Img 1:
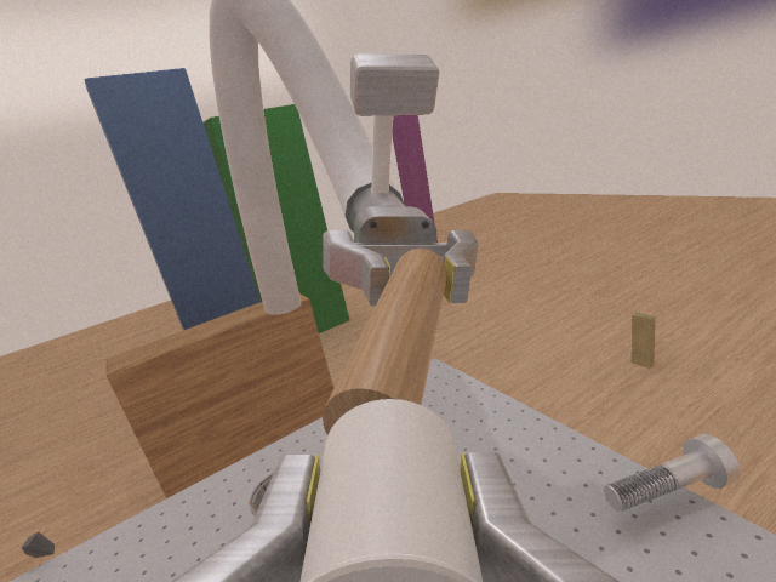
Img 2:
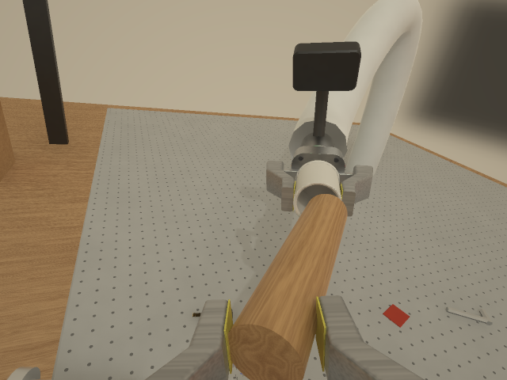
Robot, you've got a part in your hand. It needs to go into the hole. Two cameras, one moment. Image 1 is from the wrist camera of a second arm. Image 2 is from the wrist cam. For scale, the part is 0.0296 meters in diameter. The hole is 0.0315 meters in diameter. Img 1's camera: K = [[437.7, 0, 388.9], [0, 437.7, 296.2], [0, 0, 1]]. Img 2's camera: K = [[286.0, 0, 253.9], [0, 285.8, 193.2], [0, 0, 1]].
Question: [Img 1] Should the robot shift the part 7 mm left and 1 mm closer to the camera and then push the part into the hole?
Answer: Not yet. That move goes the wrong way. Tilt the part's tail end 11° left and 4° farther from the camera, pivoting on its tip. Shift the part 7 mm right and 1 mm closer to the camera. Then slide it straight in.
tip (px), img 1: [368, 427]
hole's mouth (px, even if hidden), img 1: [389, 452]
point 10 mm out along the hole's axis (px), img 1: [389, 429]
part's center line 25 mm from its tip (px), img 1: [384, 380]
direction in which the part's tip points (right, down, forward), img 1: [-0.19, 0.42, -0.88]
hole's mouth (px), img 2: [317, 204]
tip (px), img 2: [326, 212]
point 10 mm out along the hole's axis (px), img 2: [317, 210]
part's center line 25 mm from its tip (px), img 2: [319, 227]
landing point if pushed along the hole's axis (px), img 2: [326, 205]
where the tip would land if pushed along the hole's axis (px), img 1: [366, 453]
